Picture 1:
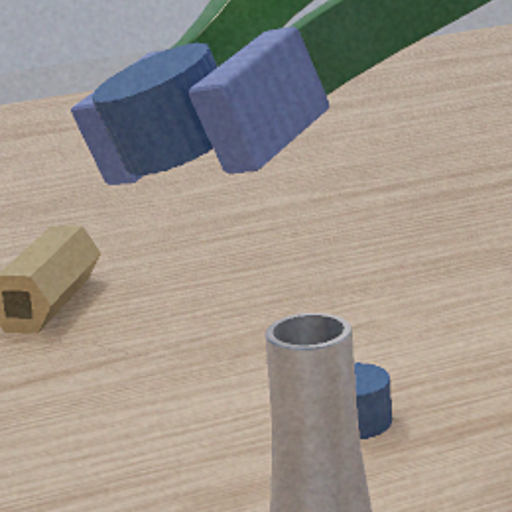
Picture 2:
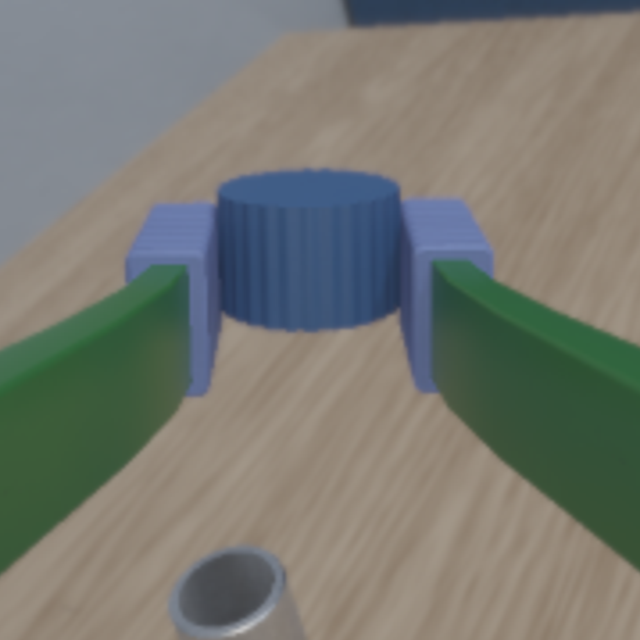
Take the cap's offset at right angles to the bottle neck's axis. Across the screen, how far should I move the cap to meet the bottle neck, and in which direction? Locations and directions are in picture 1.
18.1 mm to the right
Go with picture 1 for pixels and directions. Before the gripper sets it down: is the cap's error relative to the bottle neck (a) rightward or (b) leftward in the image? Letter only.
b
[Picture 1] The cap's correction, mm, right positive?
18.1 mm
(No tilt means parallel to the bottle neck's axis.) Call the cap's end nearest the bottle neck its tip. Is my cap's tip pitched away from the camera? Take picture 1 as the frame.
Yes.
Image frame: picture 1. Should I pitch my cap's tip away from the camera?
No.
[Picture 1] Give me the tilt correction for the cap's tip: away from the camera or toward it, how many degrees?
Toward the camera, 2°
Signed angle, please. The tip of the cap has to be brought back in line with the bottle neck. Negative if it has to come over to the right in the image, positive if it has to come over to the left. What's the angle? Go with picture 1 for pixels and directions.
19°
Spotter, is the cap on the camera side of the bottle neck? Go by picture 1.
No
